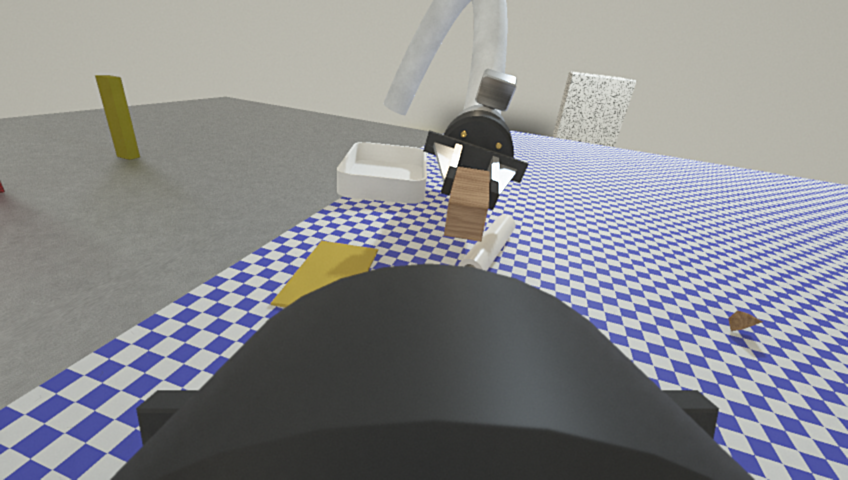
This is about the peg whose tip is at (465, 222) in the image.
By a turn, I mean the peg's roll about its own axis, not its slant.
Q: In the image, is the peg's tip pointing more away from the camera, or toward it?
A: toward
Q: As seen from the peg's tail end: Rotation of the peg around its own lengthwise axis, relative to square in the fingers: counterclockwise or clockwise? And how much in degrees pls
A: clockwise, 10°
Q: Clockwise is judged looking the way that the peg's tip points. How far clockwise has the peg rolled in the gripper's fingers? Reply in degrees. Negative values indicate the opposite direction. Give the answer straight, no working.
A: 10
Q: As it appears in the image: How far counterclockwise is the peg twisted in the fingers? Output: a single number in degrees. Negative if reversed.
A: 10
